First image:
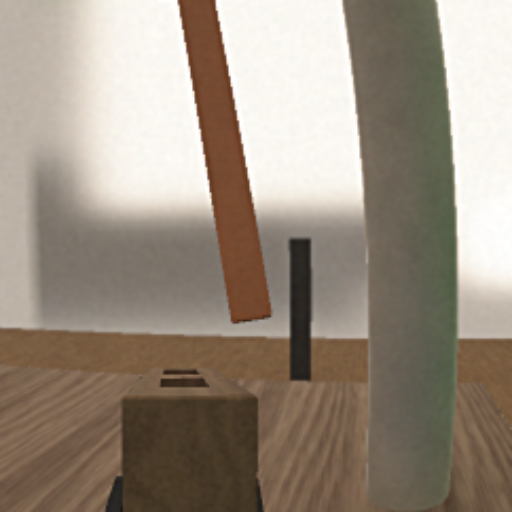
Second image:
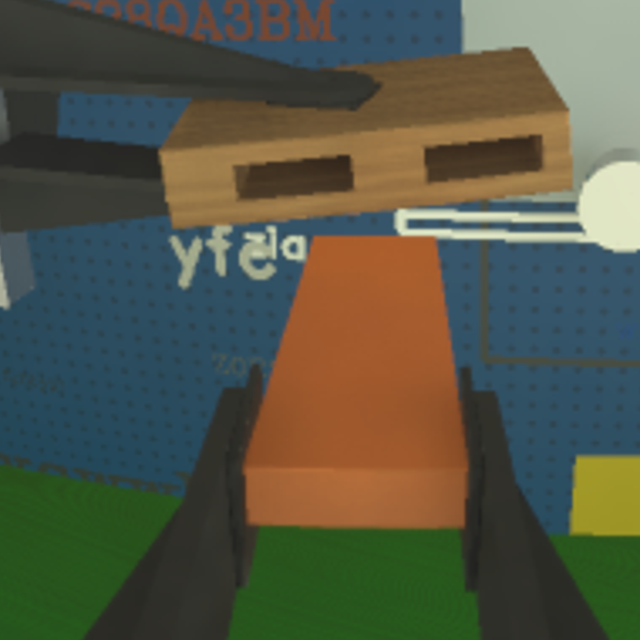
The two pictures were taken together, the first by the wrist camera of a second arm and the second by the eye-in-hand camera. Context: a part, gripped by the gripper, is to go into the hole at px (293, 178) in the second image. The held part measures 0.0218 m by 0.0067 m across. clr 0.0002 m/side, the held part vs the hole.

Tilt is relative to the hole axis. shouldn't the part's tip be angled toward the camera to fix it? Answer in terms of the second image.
yes
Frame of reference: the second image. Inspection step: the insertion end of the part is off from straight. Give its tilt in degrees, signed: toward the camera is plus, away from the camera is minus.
-8°
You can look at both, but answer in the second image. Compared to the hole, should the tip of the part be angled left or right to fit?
Left.
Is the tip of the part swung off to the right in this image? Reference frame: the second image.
Yes.
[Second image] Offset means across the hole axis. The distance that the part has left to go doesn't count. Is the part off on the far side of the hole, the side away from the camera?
Yes
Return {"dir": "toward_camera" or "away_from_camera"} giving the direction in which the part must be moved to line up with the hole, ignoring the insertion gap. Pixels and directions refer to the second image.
{"dir": "toward_camera"}
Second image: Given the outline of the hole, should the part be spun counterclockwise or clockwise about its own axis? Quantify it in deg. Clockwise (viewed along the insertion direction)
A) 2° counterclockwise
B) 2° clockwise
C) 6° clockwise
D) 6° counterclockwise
D
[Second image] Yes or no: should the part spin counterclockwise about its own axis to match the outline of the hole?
Yes
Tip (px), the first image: (250, 320)
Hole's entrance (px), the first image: (182, 382)
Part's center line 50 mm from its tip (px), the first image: (206, 61)
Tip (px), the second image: (374, 253)
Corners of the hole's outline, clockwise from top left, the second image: (232, 165), (350, 154), (355, 190), (238, 201)
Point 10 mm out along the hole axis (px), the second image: (289, 197)
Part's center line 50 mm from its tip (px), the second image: (366, 354)
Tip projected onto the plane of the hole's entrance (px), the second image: (374, 231)
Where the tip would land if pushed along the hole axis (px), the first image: (251, 376)
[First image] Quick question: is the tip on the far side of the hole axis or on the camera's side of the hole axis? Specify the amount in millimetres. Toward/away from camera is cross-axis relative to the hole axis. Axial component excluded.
Far side, 14.8 mm
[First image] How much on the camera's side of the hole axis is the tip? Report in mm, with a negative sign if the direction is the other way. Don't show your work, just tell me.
-14.8
